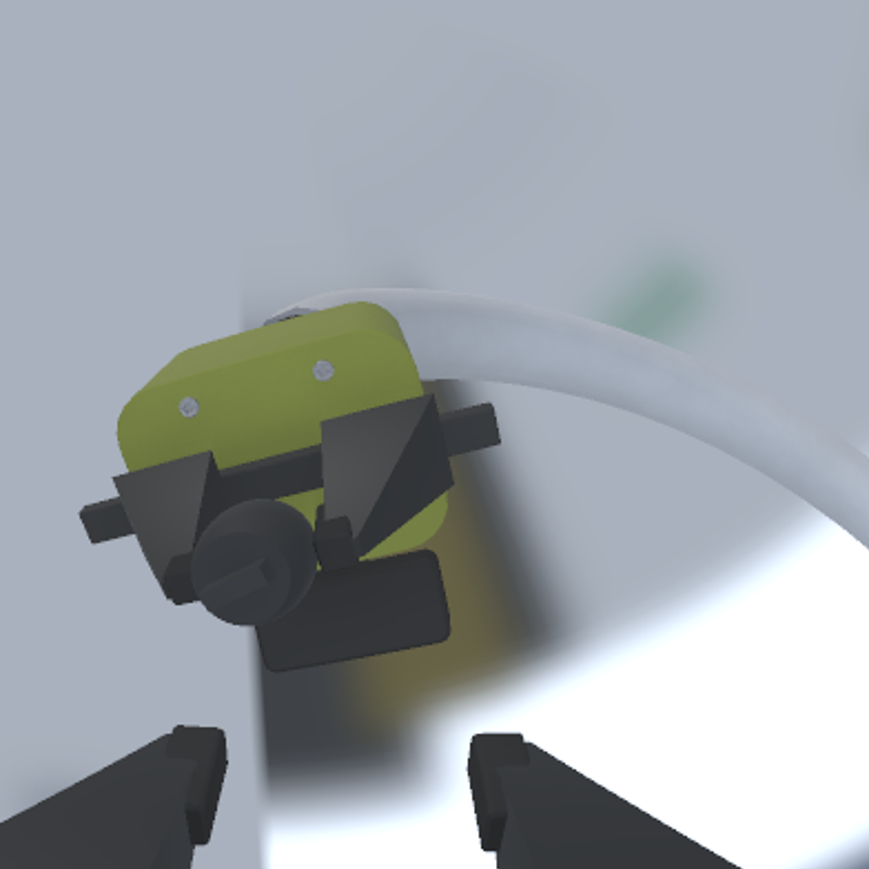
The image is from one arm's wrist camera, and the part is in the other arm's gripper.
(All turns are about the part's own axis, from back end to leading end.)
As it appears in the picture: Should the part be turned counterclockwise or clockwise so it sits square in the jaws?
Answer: clockwise
